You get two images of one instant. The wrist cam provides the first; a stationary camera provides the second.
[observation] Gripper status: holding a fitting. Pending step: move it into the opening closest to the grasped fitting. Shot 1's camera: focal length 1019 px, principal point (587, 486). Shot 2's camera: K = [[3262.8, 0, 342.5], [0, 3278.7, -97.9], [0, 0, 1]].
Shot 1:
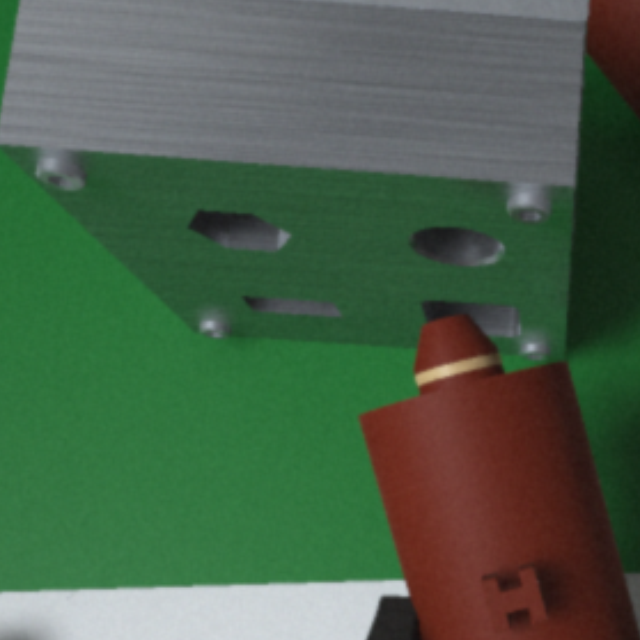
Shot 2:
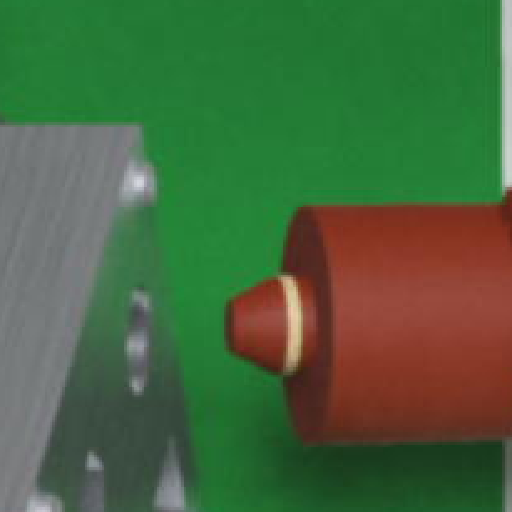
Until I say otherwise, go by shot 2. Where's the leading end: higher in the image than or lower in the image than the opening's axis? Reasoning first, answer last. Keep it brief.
Leading end at (229, 326), opening at (139, 338)
Gap along the axis ≈ 11.9 mm
Pushed straight in, it lands at (136, 324)
Its miss has a component of 13.6 px up in the image
Scale that way ≈ 8.03 px/mm
Offset = 13.6 / 8.03 = 1.7 mm
So: higher

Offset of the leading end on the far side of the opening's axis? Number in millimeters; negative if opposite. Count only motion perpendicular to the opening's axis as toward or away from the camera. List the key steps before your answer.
Shot 2: leading end at (229, 326), opening at (139, 338)
Shot 1: leading end at (445, 320), opening at (456, 247)
Let g be the gap along the axis, d the offset away from shot 2's camera, and s the offset downward in shot 2
s ≈ -1.7 mm
In shot 2 it looks 11.2 mm out along the axis: 0.98 g + 0.22 d = 11.2
In shot 1 it looks -0.7 mm across the axis (right is positive): 0.83 d - 0.56 s = -0.7
Solving: g = 11.9 mm, d = -2.0 mm
So: -2.0

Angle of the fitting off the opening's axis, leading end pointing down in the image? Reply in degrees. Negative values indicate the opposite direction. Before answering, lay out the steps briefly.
Leading end at (229, 326)
30 mm back along its center line: (458, 321)
If it were straight, that would be at (466, 329)
The difference has a component of 8.5 px up in the image
At about 8.05 px/mm, that's 8.5 / 8.05 = 1.1 mm
Its rear end leans asin(1.1 / 30) = 2° that way, so its leading end points down in the image
So: 2

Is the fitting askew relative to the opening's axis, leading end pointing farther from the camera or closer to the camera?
closer

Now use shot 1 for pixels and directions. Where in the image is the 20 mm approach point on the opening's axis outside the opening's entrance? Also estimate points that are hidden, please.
(445, 382)

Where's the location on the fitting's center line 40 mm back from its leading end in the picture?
(521, 596)

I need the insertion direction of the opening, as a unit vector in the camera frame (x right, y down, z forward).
[0.06, -0.98, 0.17]

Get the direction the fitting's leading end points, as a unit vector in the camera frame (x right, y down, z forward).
[-0.26, -0.96, -0.08]

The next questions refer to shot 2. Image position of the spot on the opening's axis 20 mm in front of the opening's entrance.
(294, 341)

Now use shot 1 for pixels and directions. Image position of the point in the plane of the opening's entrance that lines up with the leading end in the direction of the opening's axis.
(452, 239)
